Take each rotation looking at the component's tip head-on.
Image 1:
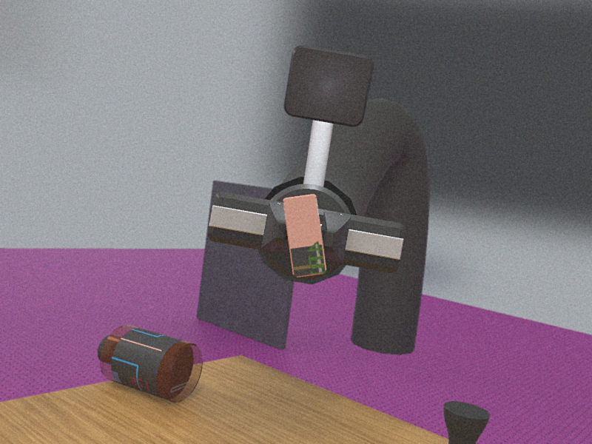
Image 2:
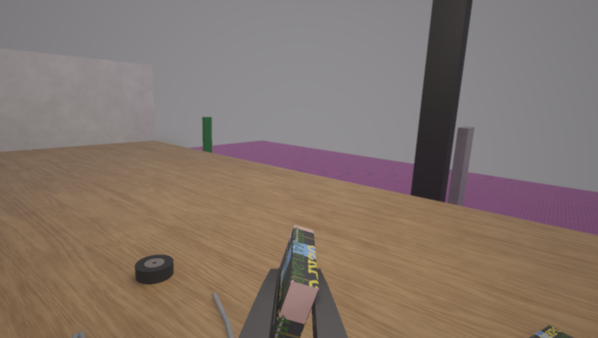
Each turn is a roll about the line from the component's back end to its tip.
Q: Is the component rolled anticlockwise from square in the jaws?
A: yes
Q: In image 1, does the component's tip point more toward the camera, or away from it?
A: toward
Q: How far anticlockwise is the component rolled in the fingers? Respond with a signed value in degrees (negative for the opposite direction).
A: 18
